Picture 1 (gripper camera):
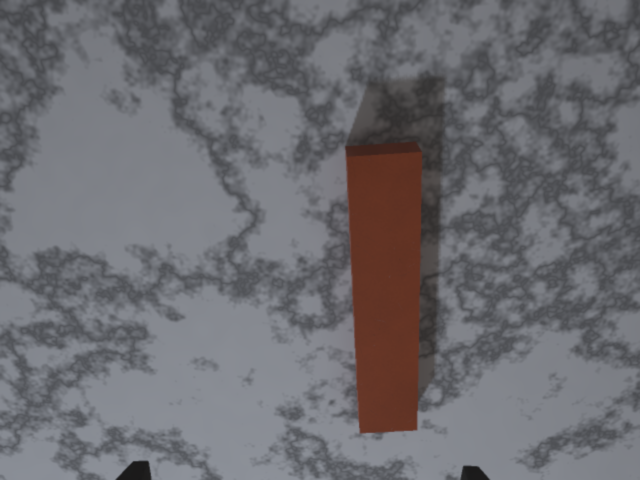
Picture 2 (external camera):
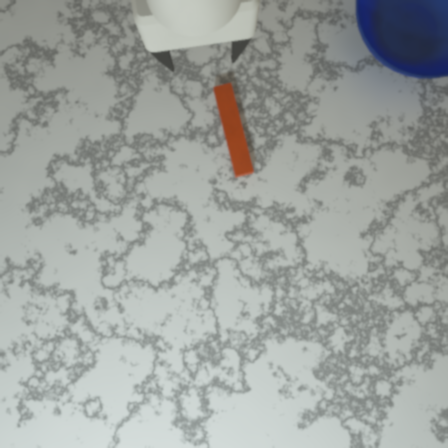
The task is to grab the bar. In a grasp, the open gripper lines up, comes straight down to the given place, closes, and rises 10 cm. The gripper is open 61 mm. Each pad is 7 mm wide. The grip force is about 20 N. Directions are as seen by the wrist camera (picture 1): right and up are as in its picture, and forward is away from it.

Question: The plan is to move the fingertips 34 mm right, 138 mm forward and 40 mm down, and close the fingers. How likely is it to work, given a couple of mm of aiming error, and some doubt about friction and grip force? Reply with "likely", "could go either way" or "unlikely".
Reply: could go either way

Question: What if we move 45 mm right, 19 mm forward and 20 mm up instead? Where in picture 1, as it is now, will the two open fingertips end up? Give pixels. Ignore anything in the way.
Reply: (370, 349) and (632, 354)

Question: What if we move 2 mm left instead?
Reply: (142, 470) and (453, 475)
